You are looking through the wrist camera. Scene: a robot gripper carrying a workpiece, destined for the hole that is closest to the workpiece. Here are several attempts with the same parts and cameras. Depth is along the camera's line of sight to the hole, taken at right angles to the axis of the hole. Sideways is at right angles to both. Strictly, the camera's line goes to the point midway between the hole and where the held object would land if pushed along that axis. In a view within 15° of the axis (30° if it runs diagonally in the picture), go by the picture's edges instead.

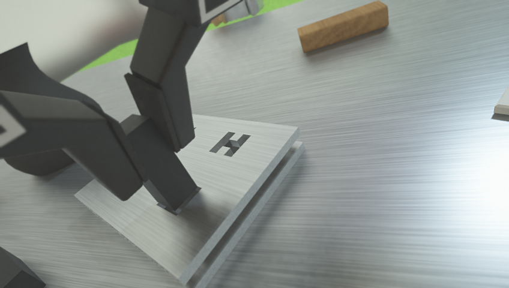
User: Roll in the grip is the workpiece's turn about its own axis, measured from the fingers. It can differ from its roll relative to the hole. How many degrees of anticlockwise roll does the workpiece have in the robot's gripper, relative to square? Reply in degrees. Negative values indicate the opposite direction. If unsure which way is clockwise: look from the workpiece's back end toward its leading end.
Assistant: 0
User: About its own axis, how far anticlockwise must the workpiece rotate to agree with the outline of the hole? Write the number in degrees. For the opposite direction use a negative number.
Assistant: 0
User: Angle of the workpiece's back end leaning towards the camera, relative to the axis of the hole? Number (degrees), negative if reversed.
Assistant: 0
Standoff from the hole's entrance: 1.0 mm

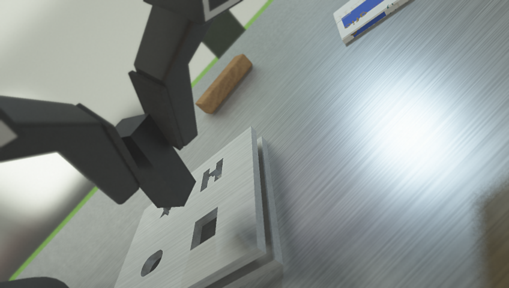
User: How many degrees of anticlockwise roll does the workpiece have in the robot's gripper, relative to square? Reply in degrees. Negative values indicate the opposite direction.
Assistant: +25
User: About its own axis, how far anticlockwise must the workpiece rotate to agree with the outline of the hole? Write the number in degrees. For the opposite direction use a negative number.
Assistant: +15
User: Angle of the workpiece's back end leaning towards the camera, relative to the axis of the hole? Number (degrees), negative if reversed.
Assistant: +17
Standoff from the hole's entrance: 13.7 mm
